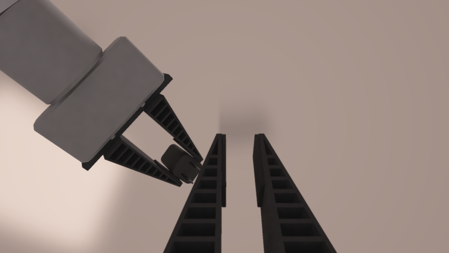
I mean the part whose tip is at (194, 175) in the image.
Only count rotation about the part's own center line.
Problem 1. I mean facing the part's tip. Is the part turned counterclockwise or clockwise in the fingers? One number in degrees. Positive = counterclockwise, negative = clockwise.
6
